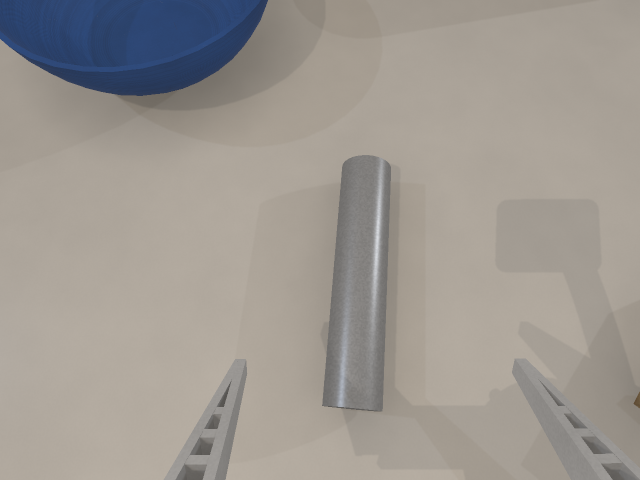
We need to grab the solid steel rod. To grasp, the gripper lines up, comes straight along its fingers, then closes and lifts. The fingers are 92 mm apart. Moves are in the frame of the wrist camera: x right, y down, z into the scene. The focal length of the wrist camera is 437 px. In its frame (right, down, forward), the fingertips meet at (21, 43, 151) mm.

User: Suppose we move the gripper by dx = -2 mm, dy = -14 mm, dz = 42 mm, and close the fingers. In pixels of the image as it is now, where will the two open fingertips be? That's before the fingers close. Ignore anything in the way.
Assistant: (258, 306) and (467, 306)

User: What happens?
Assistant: The fingers miss it, and close on air.
